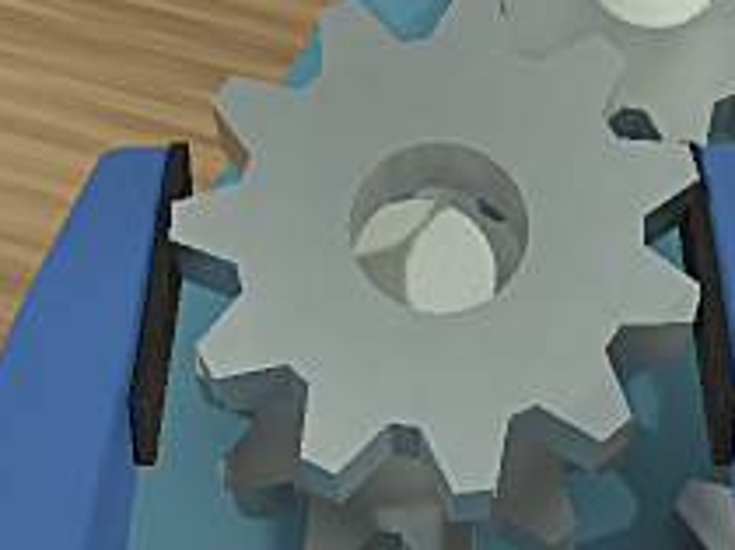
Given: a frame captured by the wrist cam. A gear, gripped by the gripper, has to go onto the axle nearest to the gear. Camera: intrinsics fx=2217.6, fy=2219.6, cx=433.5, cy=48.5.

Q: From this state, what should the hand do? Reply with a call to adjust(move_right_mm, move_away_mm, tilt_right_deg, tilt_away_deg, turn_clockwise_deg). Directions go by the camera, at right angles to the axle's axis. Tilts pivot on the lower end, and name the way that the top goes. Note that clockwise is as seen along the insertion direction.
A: adjust(-1.5, -0.1, 0, 0, 0)
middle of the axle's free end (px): (416, 274)
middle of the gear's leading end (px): (437, 267)
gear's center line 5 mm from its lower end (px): (438, 245)
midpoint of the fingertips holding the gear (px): (433, 170)
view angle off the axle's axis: 18°
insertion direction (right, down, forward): [0.00, 0.40, 0.91]
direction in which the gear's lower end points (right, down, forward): [-0.01, 0.40, 0.91]
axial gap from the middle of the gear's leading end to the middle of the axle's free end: 1.2 mm
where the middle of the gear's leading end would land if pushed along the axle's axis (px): (437, 272)
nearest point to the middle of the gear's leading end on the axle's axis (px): (416, 269)
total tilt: 0°
